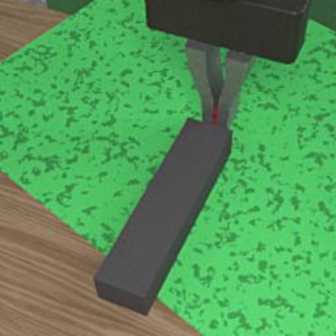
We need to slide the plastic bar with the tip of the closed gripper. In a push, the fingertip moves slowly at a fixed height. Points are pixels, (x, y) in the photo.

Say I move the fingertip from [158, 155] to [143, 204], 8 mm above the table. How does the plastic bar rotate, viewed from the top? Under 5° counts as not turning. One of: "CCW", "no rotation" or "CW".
no rotation
